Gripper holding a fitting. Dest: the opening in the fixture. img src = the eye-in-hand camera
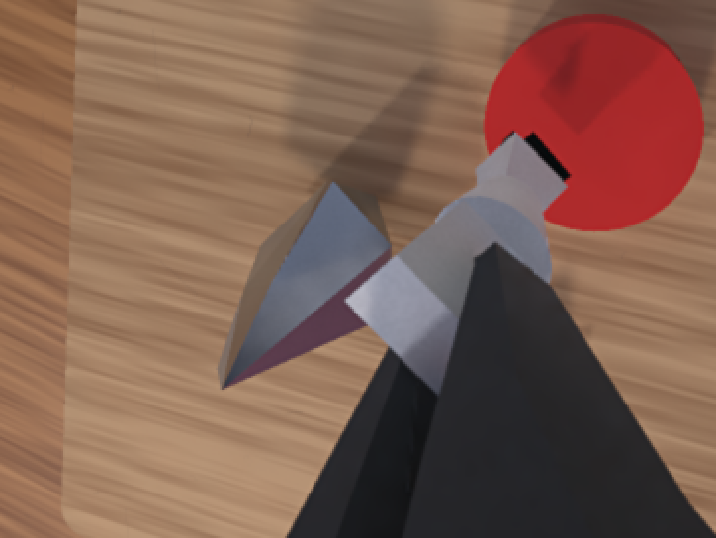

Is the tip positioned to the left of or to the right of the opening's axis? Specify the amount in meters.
0.0048 m left
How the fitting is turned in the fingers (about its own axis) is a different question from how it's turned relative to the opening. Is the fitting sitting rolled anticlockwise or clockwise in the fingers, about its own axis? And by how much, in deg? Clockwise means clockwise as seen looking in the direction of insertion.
0°
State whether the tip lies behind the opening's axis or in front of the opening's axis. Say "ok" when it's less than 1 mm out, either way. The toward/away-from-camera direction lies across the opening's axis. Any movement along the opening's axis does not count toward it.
in front
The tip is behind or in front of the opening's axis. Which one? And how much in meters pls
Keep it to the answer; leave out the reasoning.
0.0031 m in front
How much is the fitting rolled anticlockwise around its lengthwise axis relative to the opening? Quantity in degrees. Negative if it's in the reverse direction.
3
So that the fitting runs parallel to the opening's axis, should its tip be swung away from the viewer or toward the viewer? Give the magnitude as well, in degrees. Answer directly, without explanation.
1° away
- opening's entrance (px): (547, 157)
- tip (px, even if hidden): (529, 155)
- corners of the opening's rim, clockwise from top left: (522, 140), (533, 131), (571, 175), (560, 184)
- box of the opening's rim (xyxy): [522, 131, 571, 184]
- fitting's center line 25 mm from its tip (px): (517, 188)
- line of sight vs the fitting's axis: 20°
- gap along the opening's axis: 0.0115 m
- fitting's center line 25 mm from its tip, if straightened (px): (518, 187)
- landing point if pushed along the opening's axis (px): (534, 143)
